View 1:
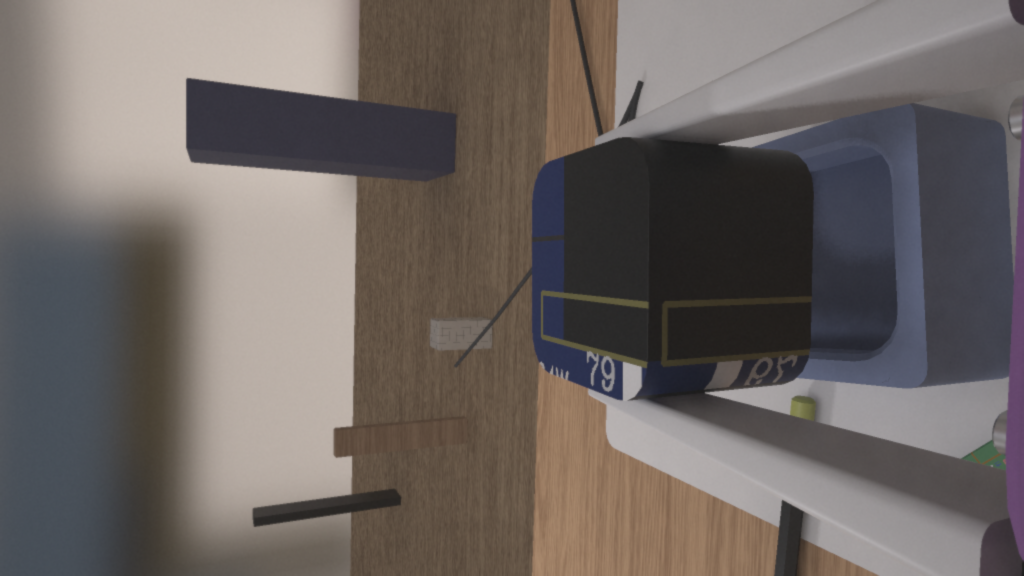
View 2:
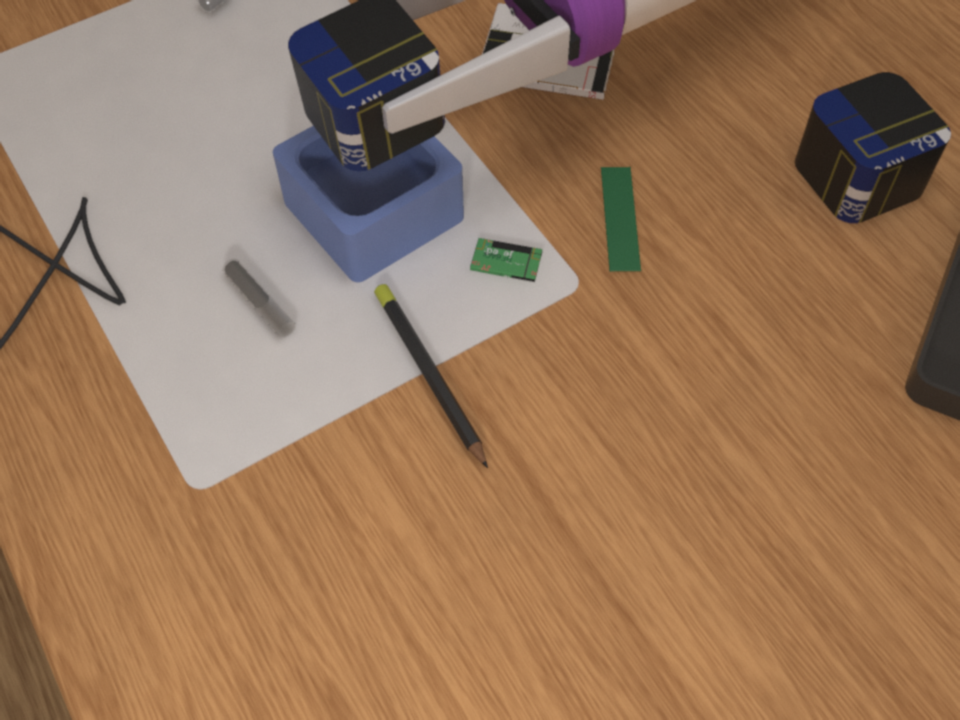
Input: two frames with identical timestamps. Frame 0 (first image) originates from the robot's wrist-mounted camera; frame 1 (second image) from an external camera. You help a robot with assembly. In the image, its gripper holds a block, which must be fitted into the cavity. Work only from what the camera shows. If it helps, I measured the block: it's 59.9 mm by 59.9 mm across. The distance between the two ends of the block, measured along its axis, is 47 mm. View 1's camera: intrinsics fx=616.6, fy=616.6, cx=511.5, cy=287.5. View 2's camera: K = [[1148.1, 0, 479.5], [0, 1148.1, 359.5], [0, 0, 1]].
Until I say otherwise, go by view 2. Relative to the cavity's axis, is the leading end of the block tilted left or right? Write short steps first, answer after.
Leading end at (374, 114)
30 mm back along its center line: (367, 74)
If it were straight, that would be at (369, 71)
The difference has a component of 2.3 px left
At about 2.03 px/mm, that's 2.3 / 2.03 = 1.1 mm
Its rear end leans asin(1.1 / 30) = 2° that way, so its leading end points right
Final answer: right
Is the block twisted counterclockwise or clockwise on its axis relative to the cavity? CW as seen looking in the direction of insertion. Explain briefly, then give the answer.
Across its leading end, its midline runs from (323, 140) to (424, 89)
Matched to the cavity, that would run from (326, 143) to (421, 86)
So it's rolled about 5° clockwise
Final answer: clockwise
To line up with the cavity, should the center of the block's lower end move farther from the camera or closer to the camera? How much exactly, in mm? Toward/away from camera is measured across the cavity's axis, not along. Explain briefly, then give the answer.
View 2: leading end at (374, 114), cavity at (366, 159)
View 1: leading end at (725, 267), cavity at (795, 255)
Let g be the gap along the axis, d the offset away from view 2's camera, and s the offset to the right in view 2
s ≈ 7.0 mm
In view 2 it looks 22.0 mm out along the axis: 0.67 g + 0.74 d - 0.01 s = 22.0
In view 1 it looks 17.9 mm out along the axis: 0.64 g - 0.28 d - 0.71 s = 17.9
Solving: g = 34.9 mm, d = -1.8 mm
Final answer: farther, 1.8 mm
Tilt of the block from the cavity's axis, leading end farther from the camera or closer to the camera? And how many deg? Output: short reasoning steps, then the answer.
If it were straight, the block would be seen about 44° from end-on
It's seen about 42° from end-on
Its rear end leans 44 - 42 = 2° closer to the camera, so its leading end points farther from the camera
Final answer: farther, 2°
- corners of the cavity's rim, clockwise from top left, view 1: (721, 180), (884, 134), (895, 356), (727, 347)
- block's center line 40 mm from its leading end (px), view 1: (602, 268)
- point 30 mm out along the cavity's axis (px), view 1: (723, 252)
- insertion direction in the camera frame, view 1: [0.90, 0.00, 0.43]
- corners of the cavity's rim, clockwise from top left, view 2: (289, 151), (380, 101), (445, 166), (351, 220)
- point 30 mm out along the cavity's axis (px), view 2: (361, 120)
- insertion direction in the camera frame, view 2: [0.01, 0.53, 0.85]
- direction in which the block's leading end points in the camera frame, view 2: [0.04, 0.48, 0.88]
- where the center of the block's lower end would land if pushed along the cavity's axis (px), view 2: (380, 160)
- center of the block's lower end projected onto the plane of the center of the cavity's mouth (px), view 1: (810, 269)
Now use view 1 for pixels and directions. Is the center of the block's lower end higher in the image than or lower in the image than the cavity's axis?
lower
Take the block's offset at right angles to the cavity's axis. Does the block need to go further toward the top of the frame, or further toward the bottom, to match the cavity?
Further toward the top
